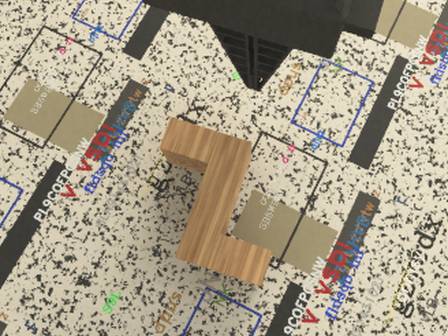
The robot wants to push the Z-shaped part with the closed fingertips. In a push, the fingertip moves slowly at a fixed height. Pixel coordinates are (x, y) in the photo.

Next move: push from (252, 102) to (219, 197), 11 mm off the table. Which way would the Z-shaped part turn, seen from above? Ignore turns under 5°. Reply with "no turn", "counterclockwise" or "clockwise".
no turn
